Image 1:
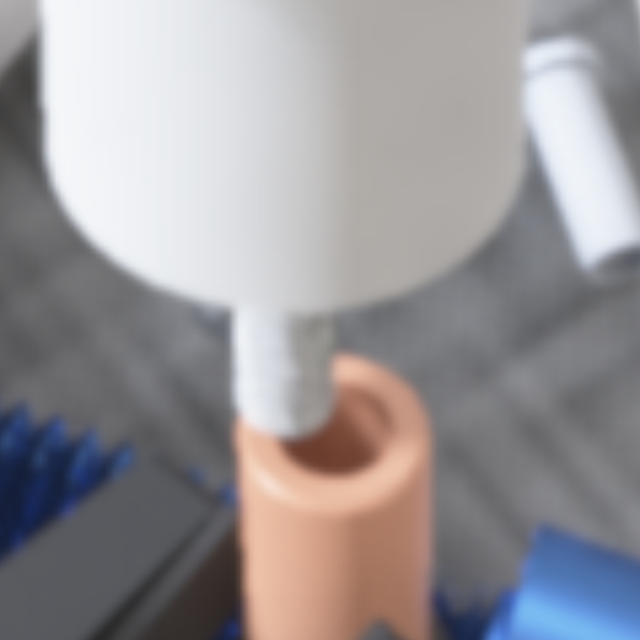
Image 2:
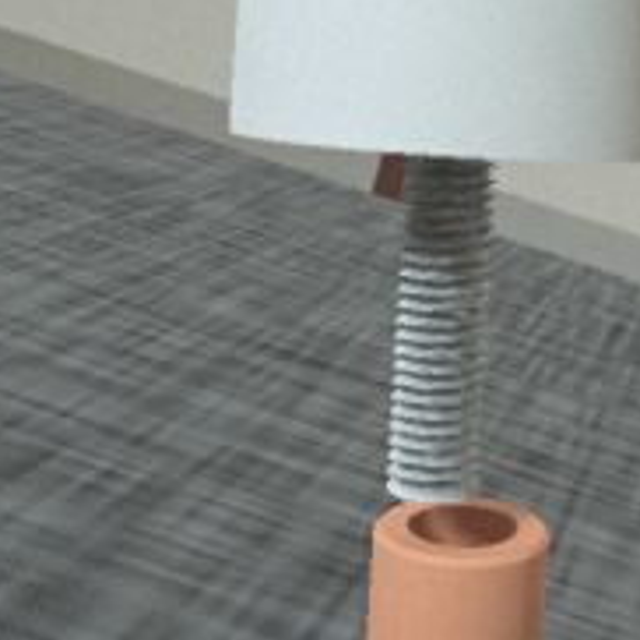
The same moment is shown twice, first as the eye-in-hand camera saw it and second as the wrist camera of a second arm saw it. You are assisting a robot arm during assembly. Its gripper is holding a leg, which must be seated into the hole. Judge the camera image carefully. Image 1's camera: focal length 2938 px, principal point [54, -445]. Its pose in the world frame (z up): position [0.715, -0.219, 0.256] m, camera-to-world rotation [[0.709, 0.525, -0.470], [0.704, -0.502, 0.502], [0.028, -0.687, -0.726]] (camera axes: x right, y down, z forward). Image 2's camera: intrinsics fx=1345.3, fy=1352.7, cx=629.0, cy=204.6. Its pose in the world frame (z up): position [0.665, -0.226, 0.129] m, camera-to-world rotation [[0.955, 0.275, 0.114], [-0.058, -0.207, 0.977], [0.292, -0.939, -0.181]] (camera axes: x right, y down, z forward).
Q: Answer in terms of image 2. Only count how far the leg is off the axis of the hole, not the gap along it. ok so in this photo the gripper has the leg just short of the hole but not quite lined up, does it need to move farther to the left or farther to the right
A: farther to the right
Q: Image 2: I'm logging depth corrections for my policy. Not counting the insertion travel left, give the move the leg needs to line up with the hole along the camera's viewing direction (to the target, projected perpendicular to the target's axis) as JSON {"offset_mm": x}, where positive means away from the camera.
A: {"offset_mm": 2}
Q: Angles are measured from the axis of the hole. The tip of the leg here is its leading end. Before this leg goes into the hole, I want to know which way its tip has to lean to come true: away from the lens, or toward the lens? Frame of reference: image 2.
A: Away from the lens
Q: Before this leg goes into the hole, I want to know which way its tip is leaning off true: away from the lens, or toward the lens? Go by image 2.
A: Toward the lens
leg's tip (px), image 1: [286, 399]
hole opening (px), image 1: [333, 428]
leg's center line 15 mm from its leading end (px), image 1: [285, 221]
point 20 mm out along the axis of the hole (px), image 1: [328, 204]
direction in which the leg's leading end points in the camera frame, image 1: [0.04, 0.84, 0.54]
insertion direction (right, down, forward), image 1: [0.07, 0.81, 0.58]
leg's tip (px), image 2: [433, 490]
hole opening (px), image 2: [462, 525]
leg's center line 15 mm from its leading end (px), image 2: [446, 256]
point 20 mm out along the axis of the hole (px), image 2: [484, 223]
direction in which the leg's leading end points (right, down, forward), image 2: [-0.07, 0.99, 0.09]
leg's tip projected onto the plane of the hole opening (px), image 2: [429, 535]
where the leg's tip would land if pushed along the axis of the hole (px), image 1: [287, 431]
